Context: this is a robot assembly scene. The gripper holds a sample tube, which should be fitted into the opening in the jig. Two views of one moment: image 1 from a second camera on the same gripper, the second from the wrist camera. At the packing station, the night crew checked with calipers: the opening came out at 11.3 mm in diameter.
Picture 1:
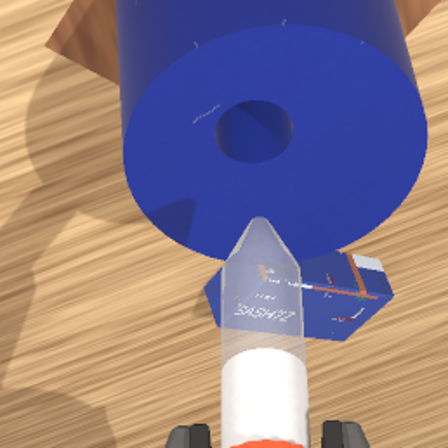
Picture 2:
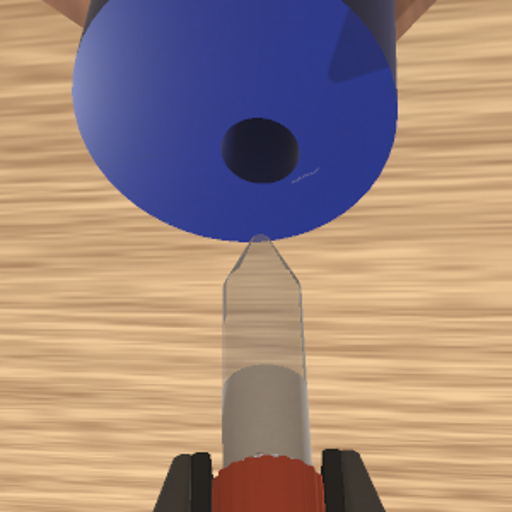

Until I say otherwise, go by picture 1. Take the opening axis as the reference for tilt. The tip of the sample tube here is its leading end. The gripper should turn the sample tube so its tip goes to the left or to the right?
So the tip goes to the left.
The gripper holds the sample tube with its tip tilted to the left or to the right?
The tip is tilted to the right.
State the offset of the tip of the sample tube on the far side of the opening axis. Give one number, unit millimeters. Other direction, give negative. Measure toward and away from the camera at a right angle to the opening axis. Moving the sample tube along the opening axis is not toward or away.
-0.4
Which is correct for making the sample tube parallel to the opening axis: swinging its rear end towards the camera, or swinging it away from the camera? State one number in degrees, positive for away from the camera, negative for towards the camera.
2
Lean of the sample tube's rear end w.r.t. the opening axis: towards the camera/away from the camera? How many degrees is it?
towards, 2°
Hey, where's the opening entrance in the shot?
[254, 132]
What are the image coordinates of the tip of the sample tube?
[259, 223]
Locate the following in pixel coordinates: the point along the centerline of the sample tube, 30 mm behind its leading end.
[265, 406]
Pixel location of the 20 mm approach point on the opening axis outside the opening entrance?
[268, 235]
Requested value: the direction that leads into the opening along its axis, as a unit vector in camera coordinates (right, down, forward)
[-0.13, -0.85, 0.50]
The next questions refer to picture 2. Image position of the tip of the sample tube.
[260, 241]
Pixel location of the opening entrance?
[260, 151]
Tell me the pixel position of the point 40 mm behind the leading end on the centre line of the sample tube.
[268, 494]
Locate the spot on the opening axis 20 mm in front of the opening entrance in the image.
[251, 249]
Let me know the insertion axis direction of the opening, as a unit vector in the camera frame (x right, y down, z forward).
[0.03, -0.84, 0.55]
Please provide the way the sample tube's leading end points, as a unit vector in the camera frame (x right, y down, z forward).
[-0.05, -0.85, 0.53]
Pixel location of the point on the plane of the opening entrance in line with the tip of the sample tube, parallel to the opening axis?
[267, 153]
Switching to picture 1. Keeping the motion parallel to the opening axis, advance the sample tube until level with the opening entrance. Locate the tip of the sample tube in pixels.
[246, 131]
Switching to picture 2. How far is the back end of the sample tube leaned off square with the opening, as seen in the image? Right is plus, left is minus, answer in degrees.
5°
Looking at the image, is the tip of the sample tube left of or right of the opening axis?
right
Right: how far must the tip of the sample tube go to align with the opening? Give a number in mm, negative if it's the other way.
-1.1
